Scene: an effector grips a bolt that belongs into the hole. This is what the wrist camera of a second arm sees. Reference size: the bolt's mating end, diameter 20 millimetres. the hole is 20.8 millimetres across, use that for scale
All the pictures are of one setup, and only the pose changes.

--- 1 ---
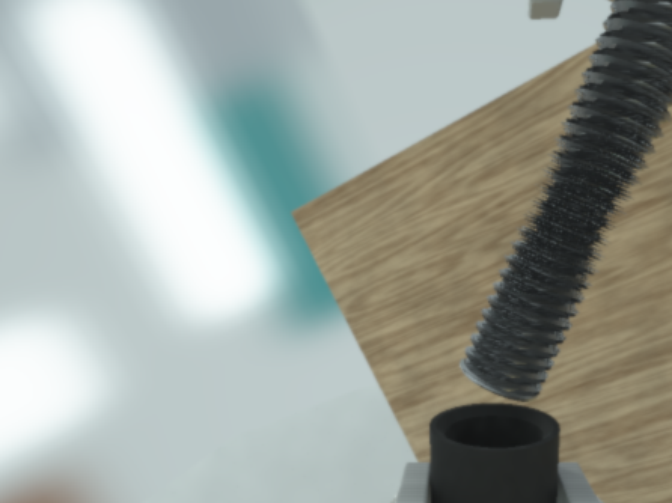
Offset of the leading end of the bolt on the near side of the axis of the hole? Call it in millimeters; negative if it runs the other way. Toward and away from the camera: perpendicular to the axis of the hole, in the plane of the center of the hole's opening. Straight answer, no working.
-11.4
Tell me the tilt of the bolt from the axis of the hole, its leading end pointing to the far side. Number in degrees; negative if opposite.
2
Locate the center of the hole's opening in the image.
(494, 424)

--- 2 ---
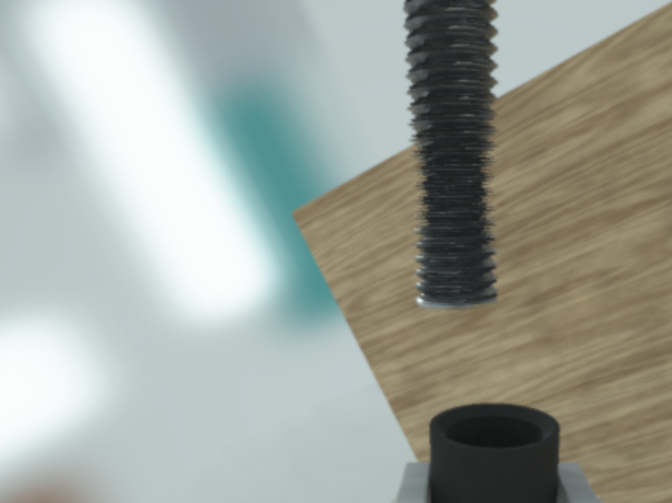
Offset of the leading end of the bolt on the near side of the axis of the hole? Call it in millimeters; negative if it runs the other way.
-20.9
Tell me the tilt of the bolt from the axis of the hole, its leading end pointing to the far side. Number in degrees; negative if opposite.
1
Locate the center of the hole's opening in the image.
(494, 424)

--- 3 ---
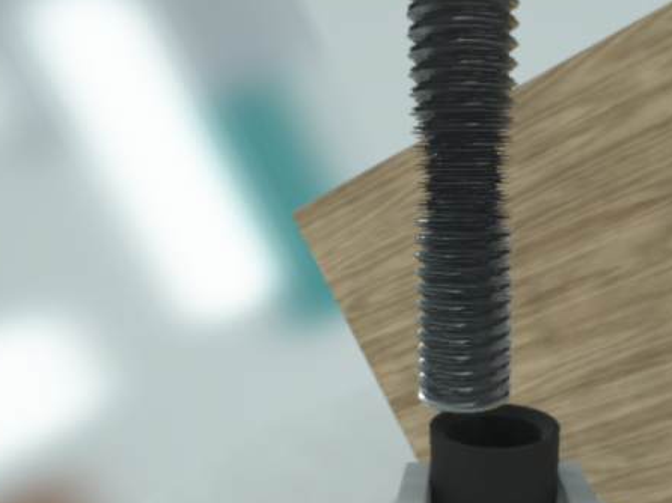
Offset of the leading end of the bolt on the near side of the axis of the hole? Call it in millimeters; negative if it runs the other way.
-0.6
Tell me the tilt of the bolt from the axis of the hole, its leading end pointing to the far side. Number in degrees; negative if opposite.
2
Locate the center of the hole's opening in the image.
(494, 424)

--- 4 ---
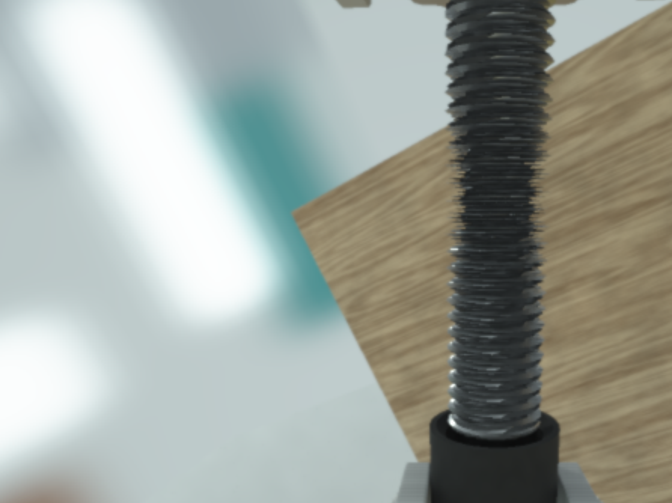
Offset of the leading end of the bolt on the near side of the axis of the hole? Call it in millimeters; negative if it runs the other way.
0.0
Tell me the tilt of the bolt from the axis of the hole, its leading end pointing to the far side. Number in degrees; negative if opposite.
0
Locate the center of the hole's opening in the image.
(494, 424)
